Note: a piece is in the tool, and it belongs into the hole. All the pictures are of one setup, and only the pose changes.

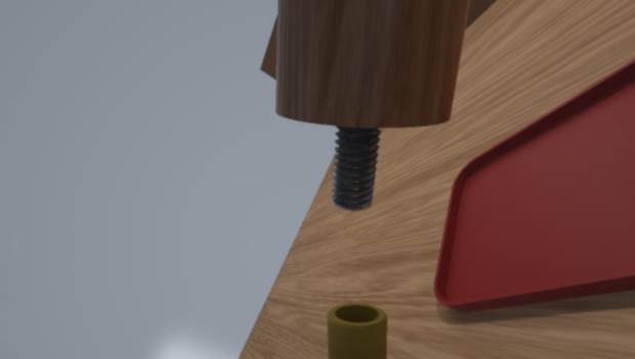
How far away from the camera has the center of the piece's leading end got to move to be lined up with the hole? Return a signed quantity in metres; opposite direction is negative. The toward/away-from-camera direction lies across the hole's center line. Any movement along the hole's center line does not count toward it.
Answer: -0.0032
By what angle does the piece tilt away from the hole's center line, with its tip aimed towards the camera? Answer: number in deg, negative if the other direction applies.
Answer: -17
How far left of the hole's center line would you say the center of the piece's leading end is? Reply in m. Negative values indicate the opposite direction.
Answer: 0.0009
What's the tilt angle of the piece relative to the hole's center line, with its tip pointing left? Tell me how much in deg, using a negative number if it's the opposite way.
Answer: 5
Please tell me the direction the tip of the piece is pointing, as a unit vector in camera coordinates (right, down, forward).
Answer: [-0.01, 0.87, 0.50]

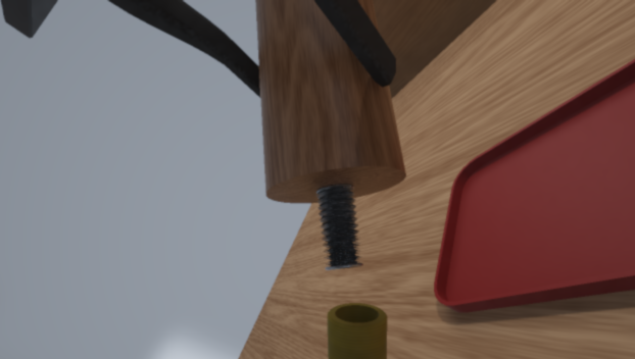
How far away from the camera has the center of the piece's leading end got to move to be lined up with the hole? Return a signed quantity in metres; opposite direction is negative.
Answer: -0.0035
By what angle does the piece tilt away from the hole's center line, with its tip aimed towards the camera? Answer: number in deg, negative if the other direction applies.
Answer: 15
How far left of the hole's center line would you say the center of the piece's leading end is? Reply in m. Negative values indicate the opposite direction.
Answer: 0.0024
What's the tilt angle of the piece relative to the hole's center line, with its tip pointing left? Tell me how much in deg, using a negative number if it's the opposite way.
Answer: -7
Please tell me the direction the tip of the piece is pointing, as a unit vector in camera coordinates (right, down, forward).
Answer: [0.11, 0.99, -0.06]

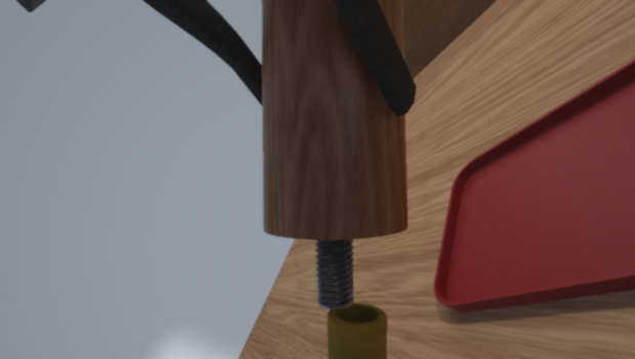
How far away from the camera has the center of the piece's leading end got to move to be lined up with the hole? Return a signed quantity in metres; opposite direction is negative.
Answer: -0.0046
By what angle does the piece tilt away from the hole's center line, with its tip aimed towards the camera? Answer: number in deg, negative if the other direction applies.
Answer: 0
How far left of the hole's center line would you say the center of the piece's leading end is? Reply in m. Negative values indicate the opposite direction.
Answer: 0.0043
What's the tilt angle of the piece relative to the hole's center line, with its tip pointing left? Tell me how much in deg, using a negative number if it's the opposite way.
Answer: 0
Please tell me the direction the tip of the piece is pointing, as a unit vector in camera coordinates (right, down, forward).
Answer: [0.03, 0.98, 0.21]

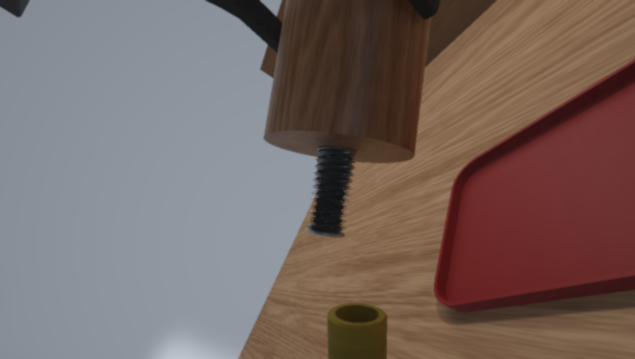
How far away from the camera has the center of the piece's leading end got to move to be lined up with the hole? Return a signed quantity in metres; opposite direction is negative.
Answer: -0.0031
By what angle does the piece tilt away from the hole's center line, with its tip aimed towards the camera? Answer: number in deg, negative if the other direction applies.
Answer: 6
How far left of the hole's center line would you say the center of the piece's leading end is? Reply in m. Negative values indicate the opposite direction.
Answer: 0.0060
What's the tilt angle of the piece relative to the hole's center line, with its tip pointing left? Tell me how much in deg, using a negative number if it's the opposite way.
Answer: 9
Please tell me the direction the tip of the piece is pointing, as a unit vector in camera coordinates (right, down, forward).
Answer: [-0.13, 0.98, 0.13]

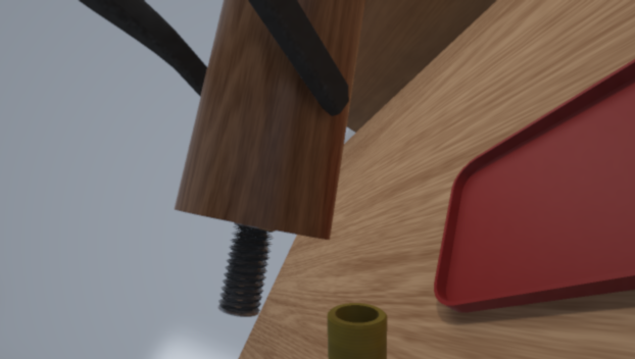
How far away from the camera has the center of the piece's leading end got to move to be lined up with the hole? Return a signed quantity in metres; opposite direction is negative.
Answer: 0.0017
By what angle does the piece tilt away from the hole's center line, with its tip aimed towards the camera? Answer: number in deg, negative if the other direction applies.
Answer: 9
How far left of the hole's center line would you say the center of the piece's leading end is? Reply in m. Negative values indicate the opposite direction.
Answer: 0.0226
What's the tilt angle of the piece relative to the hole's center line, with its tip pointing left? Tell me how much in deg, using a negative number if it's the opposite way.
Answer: 13
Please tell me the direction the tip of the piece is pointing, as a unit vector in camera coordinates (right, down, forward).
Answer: [-0.19, 0.98, 0.05]

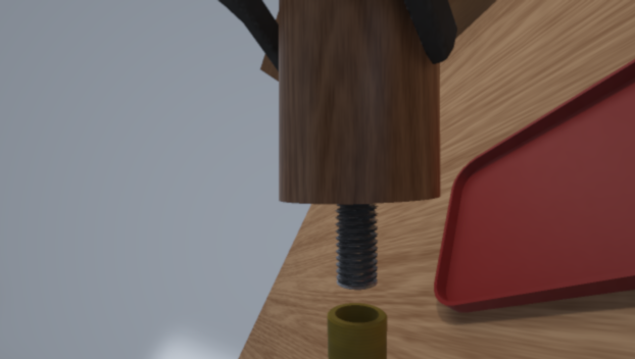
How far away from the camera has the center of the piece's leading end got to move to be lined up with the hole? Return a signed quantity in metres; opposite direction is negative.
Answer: 0.0000
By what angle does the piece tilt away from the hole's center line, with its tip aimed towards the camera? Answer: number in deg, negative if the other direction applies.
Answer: 0
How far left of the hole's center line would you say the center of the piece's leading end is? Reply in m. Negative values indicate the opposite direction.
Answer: 0.0000
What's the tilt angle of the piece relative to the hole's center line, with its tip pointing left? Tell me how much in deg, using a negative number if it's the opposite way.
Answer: 0
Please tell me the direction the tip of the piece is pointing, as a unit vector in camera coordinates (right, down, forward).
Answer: [0.04, 0.98, 0.20]

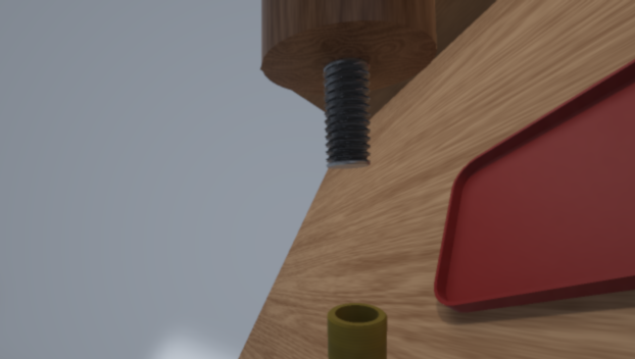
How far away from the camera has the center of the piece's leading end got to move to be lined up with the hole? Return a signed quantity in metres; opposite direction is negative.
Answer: 0.0016
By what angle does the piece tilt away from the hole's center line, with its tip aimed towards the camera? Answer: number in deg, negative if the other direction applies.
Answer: 5
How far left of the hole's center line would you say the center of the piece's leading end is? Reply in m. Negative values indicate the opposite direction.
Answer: 0.0014
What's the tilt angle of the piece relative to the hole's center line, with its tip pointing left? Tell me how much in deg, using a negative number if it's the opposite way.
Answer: -1
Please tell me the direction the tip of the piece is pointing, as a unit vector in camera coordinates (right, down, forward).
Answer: [0.04, 0.99, 0.12]

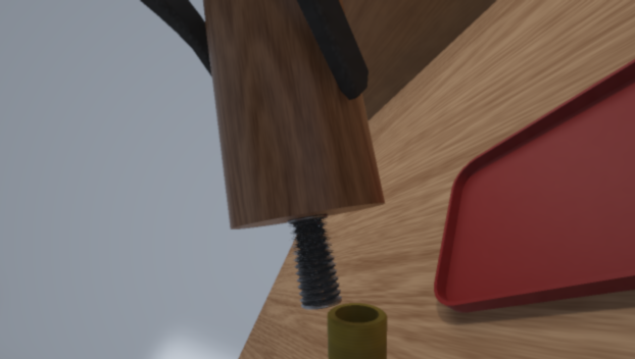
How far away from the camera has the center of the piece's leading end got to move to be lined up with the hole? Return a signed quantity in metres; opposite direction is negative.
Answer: 0.0030
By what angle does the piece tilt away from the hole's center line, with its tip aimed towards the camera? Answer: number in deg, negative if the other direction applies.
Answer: 9
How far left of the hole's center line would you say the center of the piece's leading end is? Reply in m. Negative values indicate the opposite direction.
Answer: 0.0066
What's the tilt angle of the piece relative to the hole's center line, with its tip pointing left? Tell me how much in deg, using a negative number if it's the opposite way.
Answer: -8
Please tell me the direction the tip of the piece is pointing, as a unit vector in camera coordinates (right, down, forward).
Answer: [0.16, 0.99, 0.04]
